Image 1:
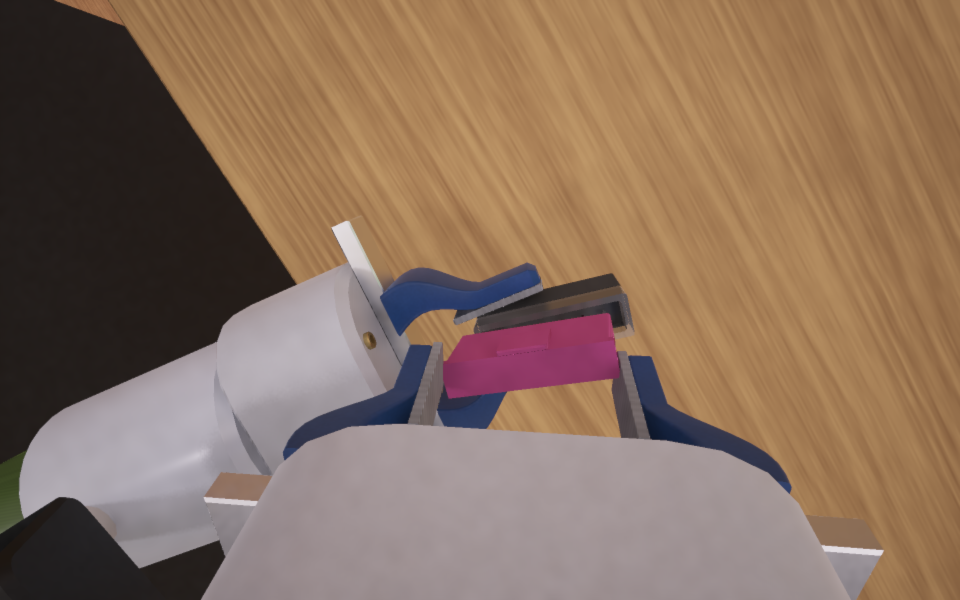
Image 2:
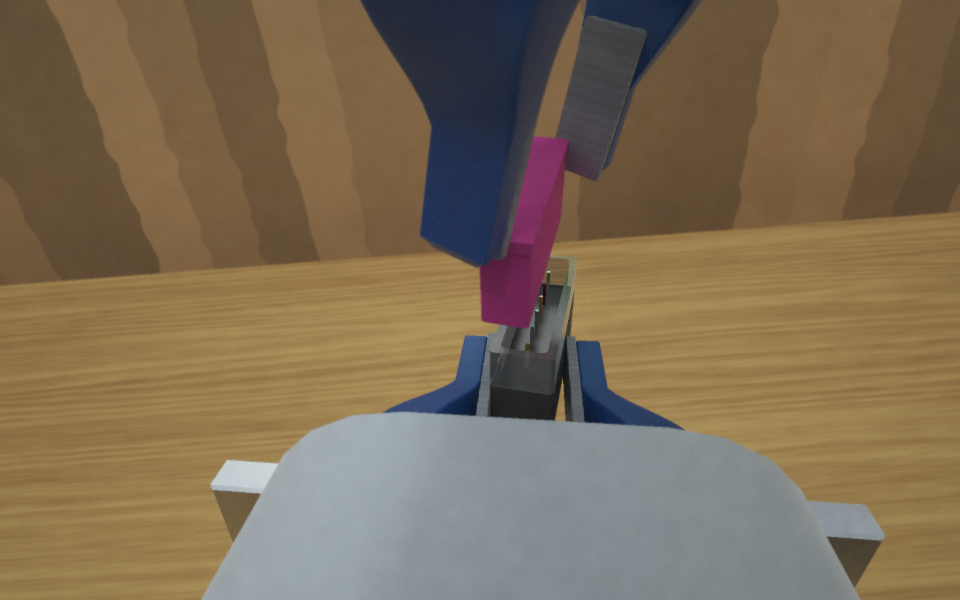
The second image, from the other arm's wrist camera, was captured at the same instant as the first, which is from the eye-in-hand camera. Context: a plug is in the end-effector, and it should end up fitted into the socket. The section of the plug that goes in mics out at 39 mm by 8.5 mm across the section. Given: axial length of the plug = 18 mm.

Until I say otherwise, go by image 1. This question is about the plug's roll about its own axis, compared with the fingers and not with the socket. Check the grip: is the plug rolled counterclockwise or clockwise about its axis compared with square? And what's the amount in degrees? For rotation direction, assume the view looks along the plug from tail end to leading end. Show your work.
Across its leading end, its midline runs from (465, 349) to (612, 328)
Square in the fingers, that would run from (462, 332) to (613, 347)
So it's rolled about 15° counterclockwise
Answer: 15° counterclockwise
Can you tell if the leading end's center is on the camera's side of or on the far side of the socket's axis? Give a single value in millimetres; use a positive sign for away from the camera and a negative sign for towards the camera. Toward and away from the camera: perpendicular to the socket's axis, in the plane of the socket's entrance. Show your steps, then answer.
Image 1: leading end at (536, 339), socket at (552, 331)
Image 2: leading end at (526, 262), socket at (539, 297)
Let g be the gap along the axis, d the offset away from image 1's camera, and s the offset to the right in image 1
s ≈ -4.6 mm
In image 1 it looks 1.6 mm out along the axis: 0.34 g + 0.94 d + 0.04 s = 1.6
In image 2 it looks 6.8 mm out along the axis: 0.86 g - 0.15 d + 0.49 s = 6.8
Solving: g = 10.2 mm, d = -1.8 mm
Answer: -1.8
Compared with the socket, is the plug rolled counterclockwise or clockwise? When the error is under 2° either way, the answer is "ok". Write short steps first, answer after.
Across its leading end, its midline runs from (465, 349) to (612, 328)
Matched to the socket, that would run from (465, 351) to (612, 326)
So it's rolled about 1° clockwise
Answer: ok
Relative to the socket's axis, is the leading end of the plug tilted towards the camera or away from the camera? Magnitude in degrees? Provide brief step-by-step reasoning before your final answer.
Leading end at (536, 339)
10 mm back along its center line: (530, 356)
If it were straight, that would be at (536, 354)
The difference has a component of 1.8 px away from the camera
At about 3.88 px/mm, that's 1.8 / 3.88 = 0.5 mm
Its tail end leans asin(0.5 / 10) = 3° that way, so its leading end points towards the camera
Answer: 3° towards
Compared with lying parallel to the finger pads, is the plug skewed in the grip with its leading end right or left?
right
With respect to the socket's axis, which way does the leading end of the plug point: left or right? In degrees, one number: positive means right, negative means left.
+8
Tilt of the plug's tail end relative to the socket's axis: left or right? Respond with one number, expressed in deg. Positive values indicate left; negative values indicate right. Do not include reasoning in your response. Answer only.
+8
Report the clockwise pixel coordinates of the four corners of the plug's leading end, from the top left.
(461, 335), (609, 312), (615, 343), (469, 364)
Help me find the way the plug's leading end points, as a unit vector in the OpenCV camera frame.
[0.22, -0.33, 0.92]
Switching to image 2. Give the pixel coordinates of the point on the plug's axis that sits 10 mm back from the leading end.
(527, 219)
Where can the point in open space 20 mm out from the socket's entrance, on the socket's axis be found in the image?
(543, 209)
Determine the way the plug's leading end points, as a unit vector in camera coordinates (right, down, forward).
[0.03, 0.77, 0.63]
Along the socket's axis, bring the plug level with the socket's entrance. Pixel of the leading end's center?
(524, 306)
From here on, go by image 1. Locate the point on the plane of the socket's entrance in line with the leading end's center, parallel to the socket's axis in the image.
(535, 326)
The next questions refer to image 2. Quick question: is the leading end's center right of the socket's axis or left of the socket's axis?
left
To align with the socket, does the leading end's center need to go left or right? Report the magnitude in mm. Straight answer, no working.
3.0 mm right
